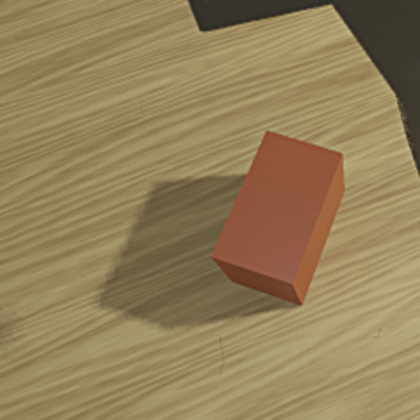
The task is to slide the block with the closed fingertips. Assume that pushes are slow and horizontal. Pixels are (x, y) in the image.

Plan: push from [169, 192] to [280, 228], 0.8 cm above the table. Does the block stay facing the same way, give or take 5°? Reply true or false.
true

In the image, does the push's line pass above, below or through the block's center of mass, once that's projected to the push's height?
Through it

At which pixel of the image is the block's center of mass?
[284, 220]

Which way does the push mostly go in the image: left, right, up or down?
right
